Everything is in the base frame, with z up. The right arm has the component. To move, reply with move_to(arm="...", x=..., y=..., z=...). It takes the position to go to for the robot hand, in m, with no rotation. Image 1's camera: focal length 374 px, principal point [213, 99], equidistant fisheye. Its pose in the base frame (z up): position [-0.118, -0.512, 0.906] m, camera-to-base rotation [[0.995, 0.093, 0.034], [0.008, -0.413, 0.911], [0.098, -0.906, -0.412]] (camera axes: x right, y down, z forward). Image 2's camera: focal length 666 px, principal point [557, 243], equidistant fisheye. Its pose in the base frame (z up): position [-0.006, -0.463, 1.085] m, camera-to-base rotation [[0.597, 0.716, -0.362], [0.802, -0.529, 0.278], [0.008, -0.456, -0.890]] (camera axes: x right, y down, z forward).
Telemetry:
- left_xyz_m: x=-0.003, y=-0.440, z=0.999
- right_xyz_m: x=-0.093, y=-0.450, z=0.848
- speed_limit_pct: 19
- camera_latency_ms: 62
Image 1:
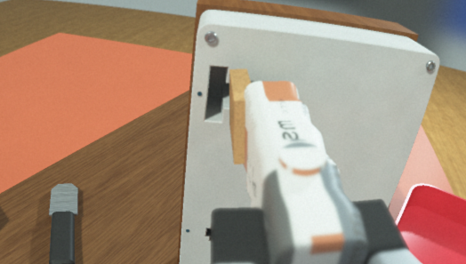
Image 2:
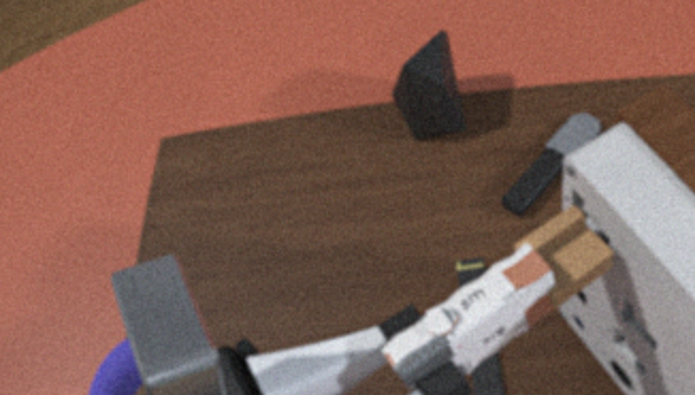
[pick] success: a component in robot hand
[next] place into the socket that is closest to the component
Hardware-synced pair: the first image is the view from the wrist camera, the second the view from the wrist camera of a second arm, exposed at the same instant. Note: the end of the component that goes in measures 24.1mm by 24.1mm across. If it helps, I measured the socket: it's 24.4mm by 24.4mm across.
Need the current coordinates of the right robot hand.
x=-0.093, y=-0.450, z=0.848
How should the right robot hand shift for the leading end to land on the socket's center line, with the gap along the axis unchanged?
move_to(arm="right", x=-0.101, y=-0.450, z=0.845)
